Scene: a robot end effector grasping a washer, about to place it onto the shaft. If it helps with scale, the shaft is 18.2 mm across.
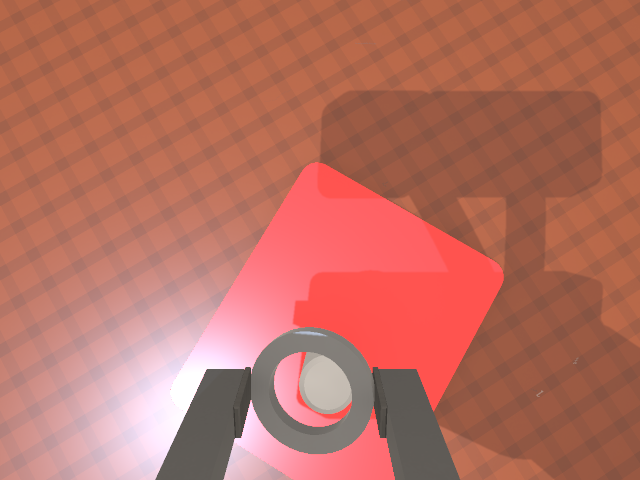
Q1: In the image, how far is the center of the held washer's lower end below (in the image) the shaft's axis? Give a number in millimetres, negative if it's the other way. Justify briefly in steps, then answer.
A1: Leading end at (313, 386), shaft at (327, 385)
Gap along the axis ≈ 6.9 mm
Pushed straight on, it lands at (313, 382)
Its miss has a component of 2.7 px toward the top of the picture
Scale that way ≈ 3.29 px/mm
Offset = 2.7 / 3.29 = 0.8 mm
Answer: -0.8

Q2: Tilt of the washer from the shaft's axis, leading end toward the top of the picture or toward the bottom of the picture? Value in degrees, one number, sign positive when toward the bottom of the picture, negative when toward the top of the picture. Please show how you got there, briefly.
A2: Leading end at (313, 386)
10 mm back along its center line: (304, 401)
If it were straight, that would be at (313, 393)
The difference has a component of 8.3 px toward the bottom of the picture
At about 3.75 px/mm, that's 8.3 / 3.75 = 2.2 mm
Its back end leans asin(2.2 / 10) = 13° that way, so its leading end points toward the top of the picture
Answer: -13

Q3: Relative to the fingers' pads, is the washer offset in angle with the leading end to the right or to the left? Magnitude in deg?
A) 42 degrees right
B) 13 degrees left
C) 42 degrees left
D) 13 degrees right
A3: D

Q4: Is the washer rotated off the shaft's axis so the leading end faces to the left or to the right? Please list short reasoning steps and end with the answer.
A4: Leading end at (313, 386)
10 mm back along its center line: (304, 401)
If it were straight, that would be at (313, 393)
The difference has a component of 8.4 px to the left
At about 3.63 px/mm, that's 8.4 / 3.63 = 2.3 mm
Its back end leans asin(2.3 / 10) = 13° that way, so its leading end points to the right
Answer: right
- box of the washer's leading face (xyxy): [256, 326, 374, 445]
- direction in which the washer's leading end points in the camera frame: [0.23, -0.10, 0.97]
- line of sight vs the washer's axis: 28 degrees
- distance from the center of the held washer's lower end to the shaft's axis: 4.4 mm
